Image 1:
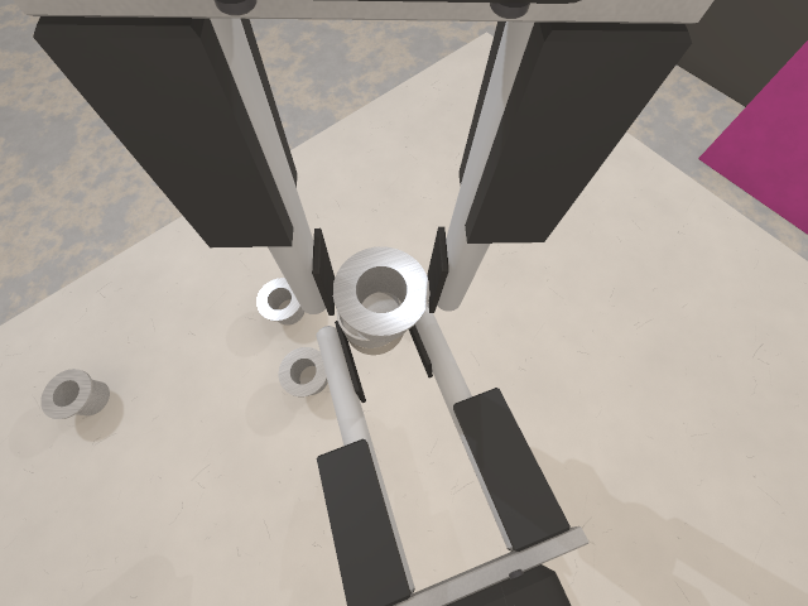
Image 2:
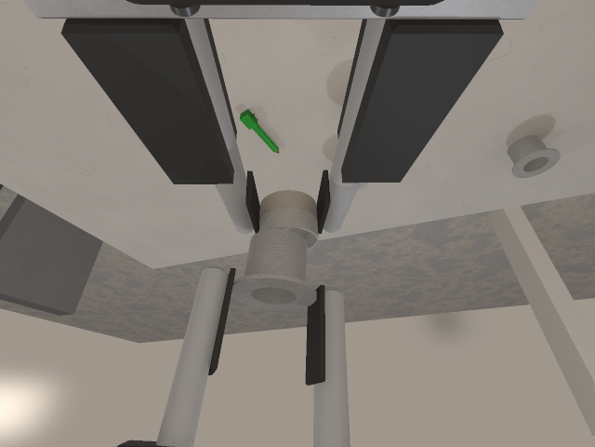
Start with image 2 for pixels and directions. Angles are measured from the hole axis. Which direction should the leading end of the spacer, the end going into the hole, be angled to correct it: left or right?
left

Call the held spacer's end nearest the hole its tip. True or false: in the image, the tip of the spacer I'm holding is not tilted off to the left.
True

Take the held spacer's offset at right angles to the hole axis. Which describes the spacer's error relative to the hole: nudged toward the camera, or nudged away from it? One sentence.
It's nudged toward the camera.

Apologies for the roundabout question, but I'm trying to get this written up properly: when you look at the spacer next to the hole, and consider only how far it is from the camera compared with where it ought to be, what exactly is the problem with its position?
It's too close to the camera

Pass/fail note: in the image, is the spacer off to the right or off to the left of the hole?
Off to the left

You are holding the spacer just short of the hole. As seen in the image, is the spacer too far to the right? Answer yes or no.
No

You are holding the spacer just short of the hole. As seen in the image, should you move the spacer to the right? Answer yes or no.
Yes

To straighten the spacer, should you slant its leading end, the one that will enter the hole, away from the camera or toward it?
toward
